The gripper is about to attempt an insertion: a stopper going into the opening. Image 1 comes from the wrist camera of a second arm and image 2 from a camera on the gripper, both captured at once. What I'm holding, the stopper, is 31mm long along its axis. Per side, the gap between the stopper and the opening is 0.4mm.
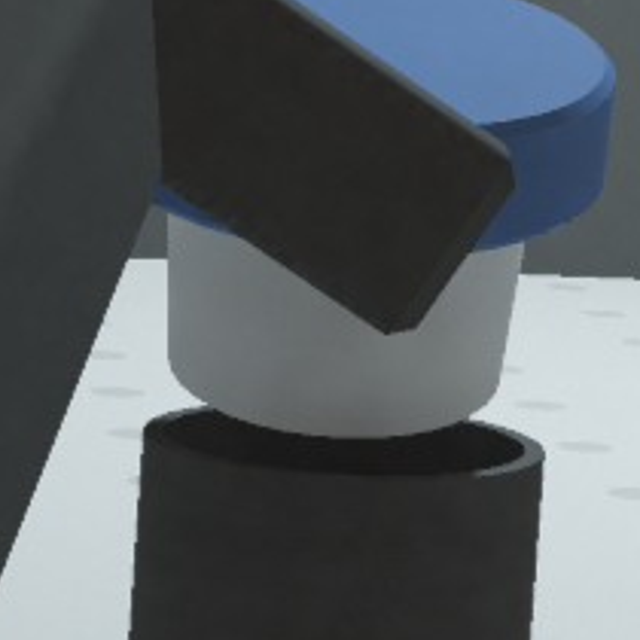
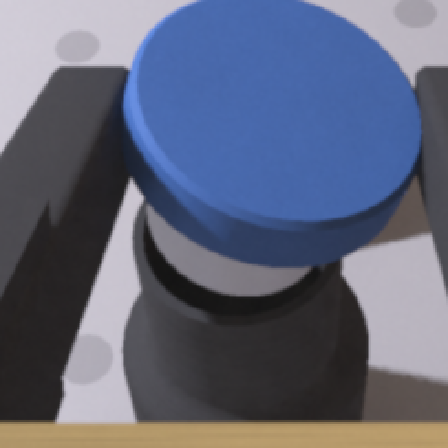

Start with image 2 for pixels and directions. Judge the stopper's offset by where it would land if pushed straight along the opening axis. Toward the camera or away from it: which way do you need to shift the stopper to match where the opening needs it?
Away
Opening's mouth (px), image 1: (345,438)
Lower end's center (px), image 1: (335,365)
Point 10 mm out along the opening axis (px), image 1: (353,327)
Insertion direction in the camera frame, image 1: [-0.08, 1.00, 0.06]
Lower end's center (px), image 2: (236,216)
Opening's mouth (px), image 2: (238,231)
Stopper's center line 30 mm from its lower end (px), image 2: (281,101)
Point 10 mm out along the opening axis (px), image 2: (236,197)
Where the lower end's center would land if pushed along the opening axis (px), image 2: (238,238)
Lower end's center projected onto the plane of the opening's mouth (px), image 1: (329,437)

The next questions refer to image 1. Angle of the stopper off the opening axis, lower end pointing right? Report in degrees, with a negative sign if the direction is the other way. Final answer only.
-1
